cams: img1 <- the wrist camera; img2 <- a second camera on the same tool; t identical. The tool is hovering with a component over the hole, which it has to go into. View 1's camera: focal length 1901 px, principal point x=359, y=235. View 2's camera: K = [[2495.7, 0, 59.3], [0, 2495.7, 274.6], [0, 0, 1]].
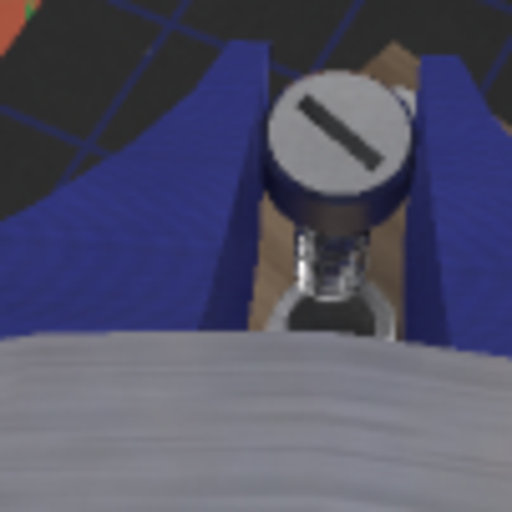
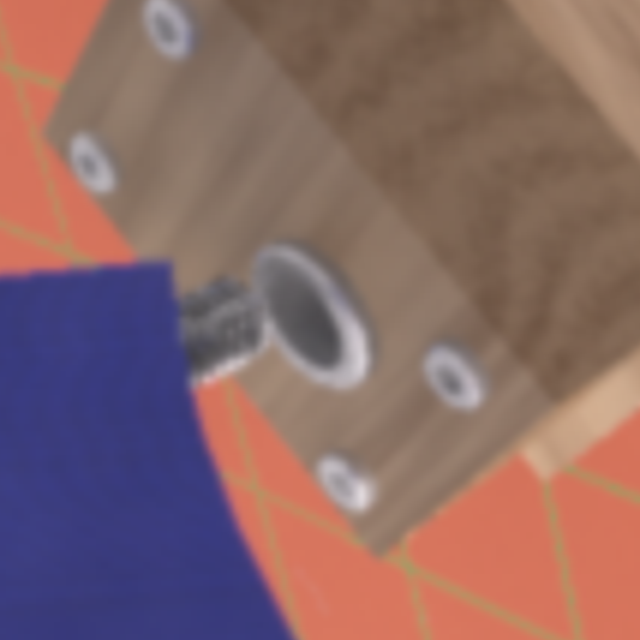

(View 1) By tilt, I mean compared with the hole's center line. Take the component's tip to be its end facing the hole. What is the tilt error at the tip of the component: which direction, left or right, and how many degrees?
Left, 7.5°
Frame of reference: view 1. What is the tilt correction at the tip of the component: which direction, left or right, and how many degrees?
Right, 7.5°
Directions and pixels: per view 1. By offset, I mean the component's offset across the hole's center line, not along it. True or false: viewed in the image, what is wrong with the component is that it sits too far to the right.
True
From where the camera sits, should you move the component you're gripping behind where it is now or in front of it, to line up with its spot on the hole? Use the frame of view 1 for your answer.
In front
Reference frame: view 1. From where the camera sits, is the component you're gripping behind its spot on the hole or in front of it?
Behind
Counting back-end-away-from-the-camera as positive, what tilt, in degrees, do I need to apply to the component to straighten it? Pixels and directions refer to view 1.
2.2 degrees
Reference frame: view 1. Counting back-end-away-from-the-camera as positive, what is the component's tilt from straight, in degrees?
-2.2 degrees
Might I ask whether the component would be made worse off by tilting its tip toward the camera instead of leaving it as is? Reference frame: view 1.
No
